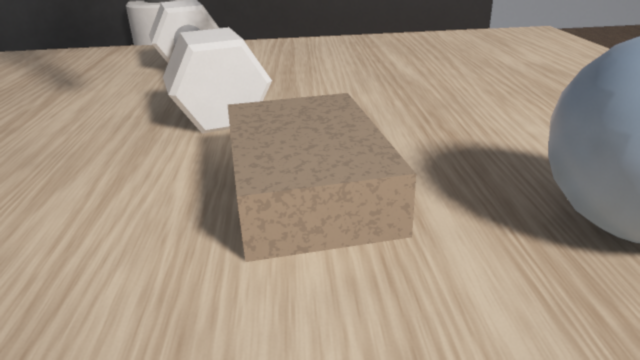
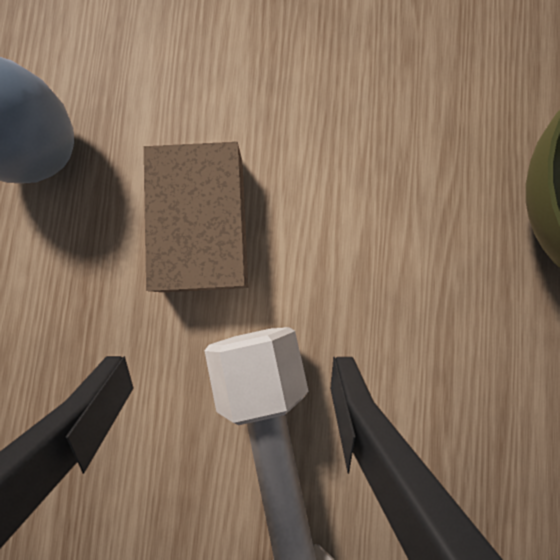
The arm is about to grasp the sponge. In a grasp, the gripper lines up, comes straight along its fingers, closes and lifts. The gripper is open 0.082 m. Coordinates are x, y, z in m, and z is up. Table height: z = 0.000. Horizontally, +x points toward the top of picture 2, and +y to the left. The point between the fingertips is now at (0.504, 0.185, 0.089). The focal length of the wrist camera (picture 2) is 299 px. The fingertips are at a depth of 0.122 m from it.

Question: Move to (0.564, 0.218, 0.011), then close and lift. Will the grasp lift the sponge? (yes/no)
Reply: yes
